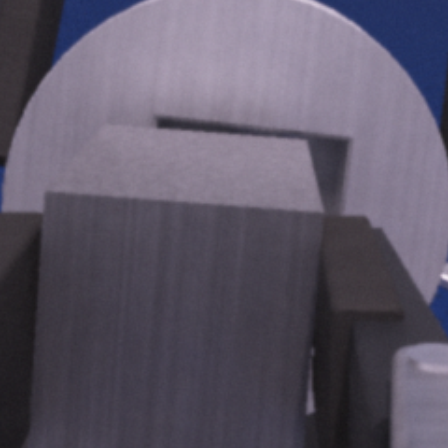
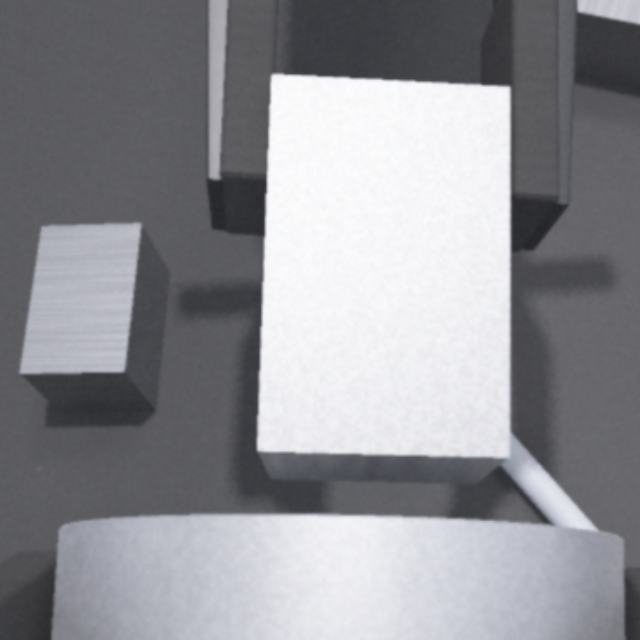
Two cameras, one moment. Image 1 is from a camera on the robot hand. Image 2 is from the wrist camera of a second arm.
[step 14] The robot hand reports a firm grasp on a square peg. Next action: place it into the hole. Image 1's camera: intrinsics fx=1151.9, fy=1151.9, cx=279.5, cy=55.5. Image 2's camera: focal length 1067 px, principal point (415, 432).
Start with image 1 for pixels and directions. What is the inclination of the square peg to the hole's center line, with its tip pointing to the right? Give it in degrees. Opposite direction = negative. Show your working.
Tip at (198, 231)
30 mm back along its center line: (184, 291)
If it were straight, that would be at (184, 292)
The difference has a component of 0.2 px to the right
At about 8.23 px/mm, that's 0.2 / 8.23 = 0.0 mm
Its tail end leans asin(0.0 / 30) = 0° that way
Answer: 0

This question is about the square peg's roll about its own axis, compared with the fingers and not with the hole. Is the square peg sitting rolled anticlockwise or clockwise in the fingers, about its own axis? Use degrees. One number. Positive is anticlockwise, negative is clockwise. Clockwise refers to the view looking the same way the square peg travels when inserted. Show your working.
Across its tip, its midline runs from (97, 223) to (298, 238)
Square in the fingers, that would run from (97, 230) to (298, 232)
So it's rolled about 4° clockwise
Answer: -4

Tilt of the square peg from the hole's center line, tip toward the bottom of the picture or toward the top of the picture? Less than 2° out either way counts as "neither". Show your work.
Tip at (198, 231)
30 mm back along its center line: (184, 291)
If it were straight, that would be at (184, 292)
The difference has a component of 1.1 px toward the top of the picture
At about 8.02 px/mm, that's 1.1 / 8.02 = 0.1 mm
Its tail end leans asin(0.1 / 30) = 0° that way
Answer: neither

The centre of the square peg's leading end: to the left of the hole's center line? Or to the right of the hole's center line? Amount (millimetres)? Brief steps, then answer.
Tip at (198, 231), hole at (242, 224)
Gap along the axis ≈ 9.1 mm
Pushed straight in, it lands at (201, 216)
Its miss has a component of 40.8 px to the left
Scale that way ≈ 6.43 px/mm
Offset = 40.8 / 6.43 = 6.3 mm
Answer: left, 6.3 mm

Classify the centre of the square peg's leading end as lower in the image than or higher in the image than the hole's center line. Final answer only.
higher

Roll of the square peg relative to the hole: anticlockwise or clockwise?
anticlockwise

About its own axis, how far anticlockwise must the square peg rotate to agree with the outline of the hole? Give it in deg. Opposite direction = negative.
-2
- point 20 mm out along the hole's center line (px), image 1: (239, 259)
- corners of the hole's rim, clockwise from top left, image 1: (157, 118), (349, 140), (325, 327), (136, 306)
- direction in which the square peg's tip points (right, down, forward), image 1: [-0.02, -0.09, 1.00]
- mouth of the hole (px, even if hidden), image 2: (327, 538)
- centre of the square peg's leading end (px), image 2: (378, 469)
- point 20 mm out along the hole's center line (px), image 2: (331, 387)
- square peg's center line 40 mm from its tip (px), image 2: (384, 180)
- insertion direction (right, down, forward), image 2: [-0.02, 0.99, -0.16]
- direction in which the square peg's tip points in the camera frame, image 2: [-0.02, 0.99, -0.16]
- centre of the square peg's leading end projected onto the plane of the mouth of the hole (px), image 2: (377, 539)
